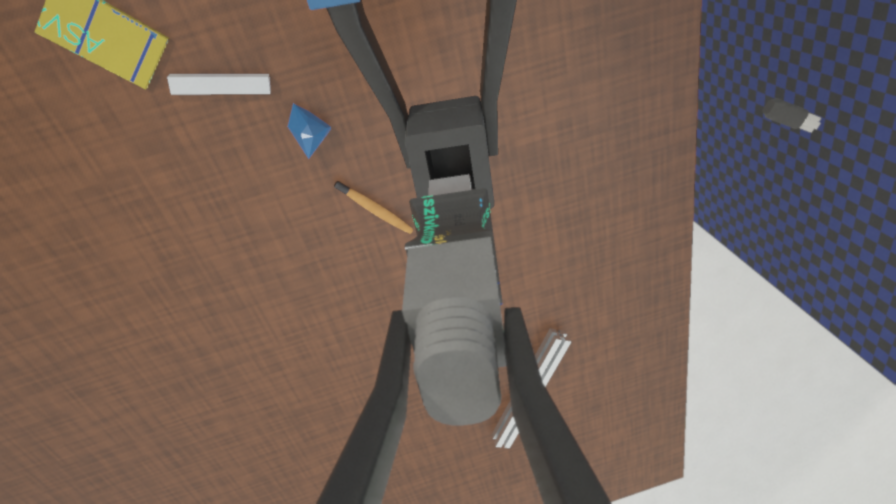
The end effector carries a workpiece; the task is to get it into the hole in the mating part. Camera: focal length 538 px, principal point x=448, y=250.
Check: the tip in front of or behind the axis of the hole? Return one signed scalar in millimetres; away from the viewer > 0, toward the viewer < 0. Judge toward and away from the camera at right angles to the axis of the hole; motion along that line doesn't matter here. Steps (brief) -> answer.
Tip at x=453, y=199, hole at x=451, y=174
Gap along the axis ≈ 17.2 mm
Pushed straight in, it lands at x=452, y=177
Its miss has a component of 2.7 px away from the viewer
Scale that way ≈ 2.34 px/mm
Offset = 2.7 / 2.34 = 1.2 mm
Answer: +1.2
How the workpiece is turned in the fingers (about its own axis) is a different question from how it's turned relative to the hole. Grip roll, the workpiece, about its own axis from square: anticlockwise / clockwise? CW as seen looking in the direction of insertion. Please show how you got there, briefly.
Across its tip, its midline runs from x=436, y=201 to x=470, y=196
Square in the fingers, that would run from x=435, y=199 to x=470, y=198
So it's rolled about 7° anticlockwise
Answer: anticlockwise
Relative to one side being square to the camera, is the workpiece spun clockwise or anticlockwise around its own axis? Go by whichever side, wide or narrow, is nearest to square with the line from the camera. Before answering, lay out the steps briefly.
Across its tip, its midline runs from x=436, y=201 to x=470, y=196
Square to the camera, that would run from x=435, y=199 to x=470, y=198
So it's rolled about 7° anticlockwise
Answer: anticlockwise
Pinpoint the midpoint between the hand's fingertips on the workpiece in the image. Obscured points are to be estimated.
x=456, y=327
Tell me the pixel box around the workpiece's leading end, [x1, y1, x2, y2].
[431, 174, 473, 222]
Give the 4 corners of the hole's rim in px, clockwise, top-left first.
x=424, y=150, x=468, y=144, x=476, y=196, x=434, y=202
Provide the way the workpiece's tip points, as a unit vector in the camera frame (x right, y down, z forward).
[-0.01, -0.58, 0.82]
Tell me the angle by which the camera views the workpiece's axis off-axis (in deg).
30
